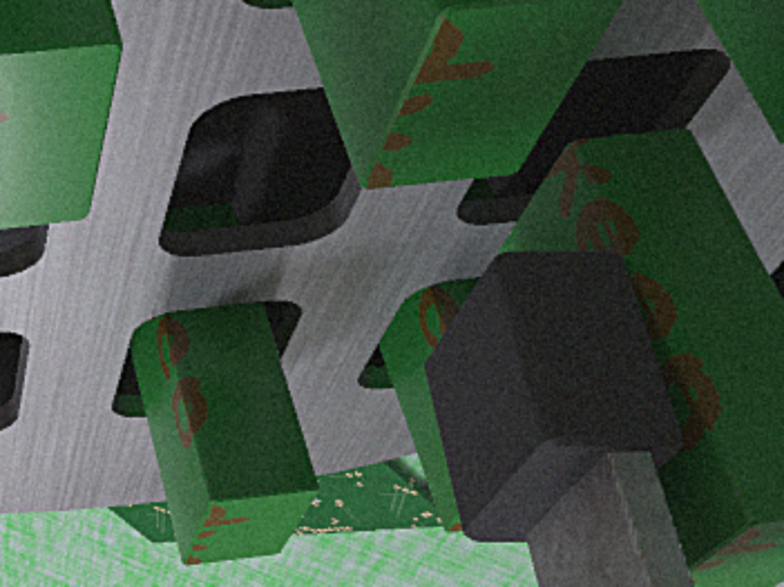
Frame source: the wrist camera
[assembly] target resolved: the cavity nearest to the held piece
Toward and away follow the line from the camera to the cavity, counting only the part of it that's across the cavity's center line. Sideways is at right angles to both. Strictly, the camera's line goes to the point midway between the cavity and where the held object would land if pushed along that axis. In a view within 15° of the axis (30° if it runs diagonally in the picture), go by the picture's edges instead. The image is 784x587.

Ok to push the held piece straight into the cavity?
Yes. It's lined up and straight, so guide it straight in.
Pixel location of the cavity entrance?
[585, 143]
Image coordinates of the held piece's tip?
[588, 192]
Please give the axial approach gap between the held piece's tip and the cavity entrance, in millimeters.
4.2 mm
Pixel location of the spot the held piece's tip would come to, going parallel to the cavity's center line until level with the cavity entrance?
[569, 151]
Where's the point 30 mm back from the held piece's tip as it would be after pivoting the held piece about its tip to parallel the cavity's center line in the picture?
[753, 536]
